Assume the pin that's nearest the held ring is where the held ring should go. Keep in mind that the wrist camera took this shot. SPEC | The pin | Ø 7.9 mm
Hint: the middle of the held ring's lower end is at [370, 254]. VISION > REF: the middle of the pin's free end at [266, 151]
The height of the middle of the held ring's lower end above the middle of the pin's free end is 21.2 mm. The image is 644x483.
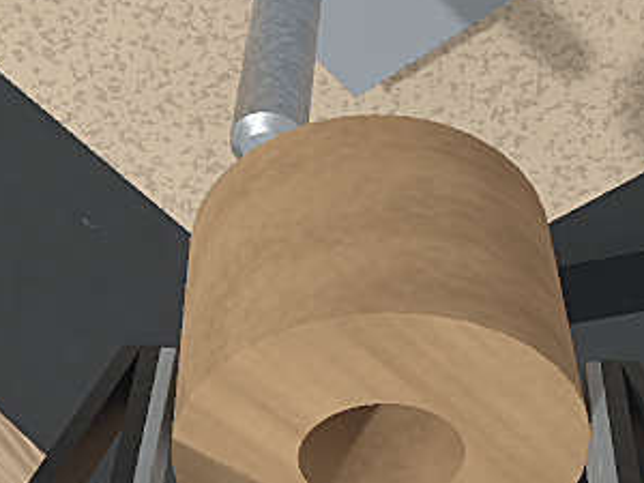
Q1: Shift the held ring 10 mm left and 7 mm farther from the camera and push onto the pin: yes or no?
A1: No. Swing the held ring's tail end 4° left, pivoting on its leading end. Then make that move, and slide it straight on.

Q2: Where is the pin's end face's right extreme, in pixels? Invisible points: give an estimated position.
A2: [291, 154]

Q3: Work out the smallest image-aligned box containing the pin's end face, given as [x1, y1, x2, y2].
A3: [241, 132, 291, 171]

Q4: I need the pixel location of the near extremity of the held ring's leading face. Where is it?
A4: [389, 112]

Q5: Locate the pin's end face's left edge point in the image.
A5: [241, 149]

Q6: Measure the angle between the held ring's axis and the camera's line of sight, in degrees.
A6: 44°

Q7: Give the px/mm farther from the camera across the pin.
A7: 7.6

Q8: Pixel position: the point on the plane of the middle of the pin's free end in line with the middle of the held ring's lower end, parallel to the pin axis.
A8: [376, 105]

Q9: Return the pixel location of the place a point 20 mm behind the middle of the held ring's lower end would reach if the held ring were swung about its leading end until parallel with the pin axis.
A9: [362, 438]
